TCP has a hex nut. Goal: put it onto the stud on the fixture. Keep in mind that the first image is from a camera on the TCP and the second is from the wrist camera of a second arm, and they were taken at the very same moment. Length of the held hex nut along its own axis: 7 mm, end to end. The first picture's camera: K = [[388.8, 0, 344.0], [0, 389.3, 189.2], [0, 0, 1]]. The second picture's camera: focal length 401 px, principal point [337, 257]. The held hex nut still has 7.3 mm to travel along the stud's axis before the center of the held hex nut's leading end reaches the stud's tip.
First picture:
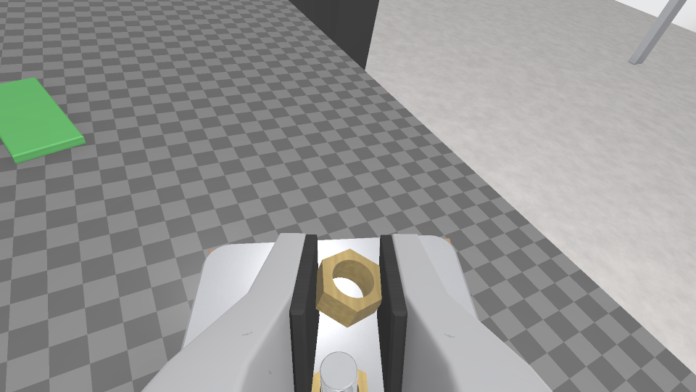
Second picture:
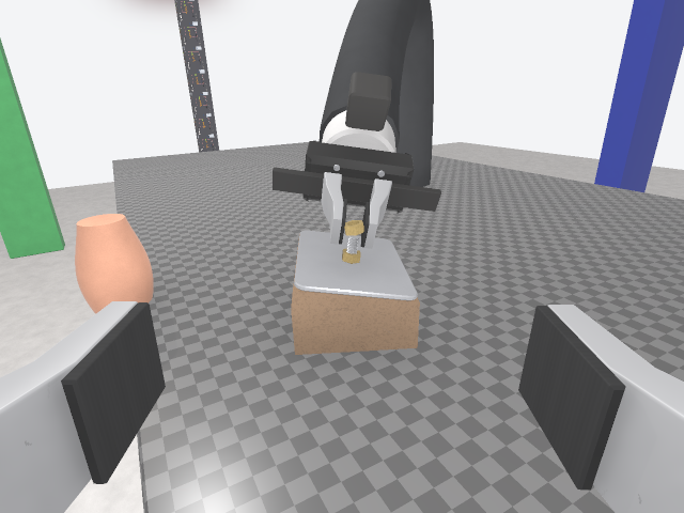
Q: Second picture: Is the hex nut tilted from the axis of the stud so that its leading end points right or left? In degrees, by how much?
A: 17 degrees right
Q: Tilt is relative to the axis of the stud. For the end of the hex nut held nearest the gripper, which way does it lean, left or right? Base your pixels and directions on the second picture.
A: left
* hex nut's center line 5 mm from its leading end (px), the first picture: [350, 282]
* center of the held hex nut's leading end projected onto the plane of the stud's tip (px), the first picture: [343, 313]
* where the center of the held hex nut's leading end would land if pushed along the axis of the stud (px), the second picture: [353, 242]
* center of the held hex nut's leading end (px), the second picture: [354, 232]
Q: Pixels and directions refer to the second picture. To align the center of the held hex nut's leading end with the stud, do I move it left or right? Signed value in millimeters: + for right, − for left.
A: 0
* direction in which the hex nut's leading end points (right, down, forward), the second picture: [0.17, 0.92, 0.37]
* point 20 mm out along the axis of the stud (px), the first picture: [337, 319]
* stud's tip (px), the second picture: [354, 236]
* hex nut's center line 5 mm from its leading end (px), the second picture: [353, 225]
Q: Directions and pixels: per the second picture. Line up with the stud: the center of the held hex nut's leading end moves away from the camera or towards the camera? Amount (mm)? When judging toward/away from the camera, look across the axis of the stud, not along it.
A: 13 mm away
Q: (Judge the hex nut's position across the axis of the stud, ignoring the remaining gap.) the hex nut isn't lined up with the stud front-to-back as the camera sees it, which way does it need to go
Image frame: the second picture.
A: back, away from the camera
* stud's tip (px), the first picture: [338, 369]
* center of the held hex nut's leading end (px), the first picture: [343, 295]
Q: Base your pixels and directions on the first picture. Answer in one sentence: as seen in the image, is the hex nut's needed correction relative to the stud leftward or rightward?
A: Its needed correction is leftward.
